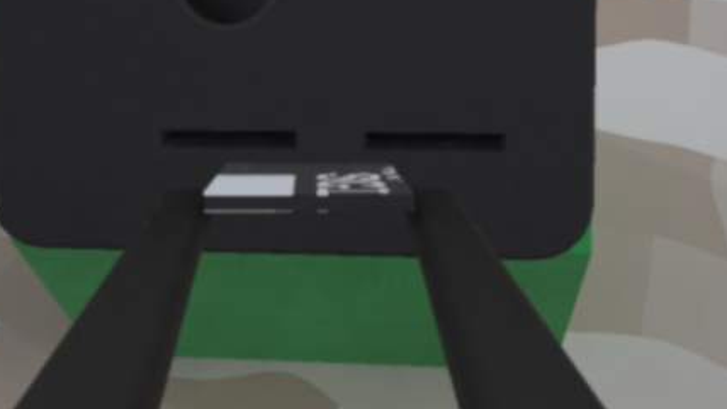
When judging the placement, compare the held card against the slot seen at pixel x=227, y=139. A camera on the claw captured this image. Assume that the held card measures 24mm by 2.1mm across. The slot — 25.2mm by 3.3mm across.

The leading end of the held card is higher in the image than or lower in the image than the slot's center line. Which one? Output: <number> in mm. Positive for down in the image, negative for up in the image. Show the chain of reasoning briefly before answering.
Leading end at (308, 170), slot at (227, 139)
Gap along the axis ≈ 33.2 mm
Pushed straight in, it lands at (329, 138)
Its miss has a component of 2.5 px up in the image
Scale that way ≈ 5.46 px/mm
Offset = 2.5 / 5.46 = 0.5 mm
Answer: -0.5
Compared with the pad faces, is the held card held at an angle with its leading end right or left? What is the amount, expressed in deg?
0°
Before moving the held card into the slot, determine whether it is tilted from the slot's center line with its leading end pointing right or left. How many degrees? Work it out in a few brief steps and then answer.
Leading end at (308, 170)
30 mm back along its center line: (308, 200)
If it were straight, that would be at (279, 216)
The difference has a component of 28.8 px right
At about 8.56 px/mm, that's 28.8 / 8.56 = 3.4 mm
Its rear end leans asin(3.4 / 30) = 7° that way, so its leading end points left
Answer: left, 7°
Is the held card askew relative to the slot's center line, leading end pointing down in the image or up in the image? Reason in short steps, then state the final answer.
Leading end at (308, 170)
30 mm back along its center line: (308, 200)
If it were straight, that would be at (279, 216)
The difference has a component of 16.1 px up in the image
At about 8.52 px/mm, that's 16.1 / 8.52 = 1.9 mm
Its rear end leans asin(1.9 / 30) = 4° that way, so its leading end points down in the image
Answer: down
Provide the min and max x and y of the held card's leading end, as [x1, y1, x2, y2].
[226, 163, 390, 178]
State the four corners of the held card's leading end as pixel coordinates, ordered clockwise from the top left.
(226, 163), (390, 163), (390, 177), (226, 178)
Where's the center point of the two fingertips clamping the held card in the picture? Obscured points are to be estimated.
(308, 201)
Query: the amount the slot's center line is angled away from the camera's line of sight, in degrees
14°
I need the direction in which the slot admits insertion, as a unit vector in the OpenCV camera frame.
[0.12, -0.06, 0.99]
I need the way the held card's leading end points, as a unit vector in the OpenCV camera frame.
[0.01, 0.01, 1.00]
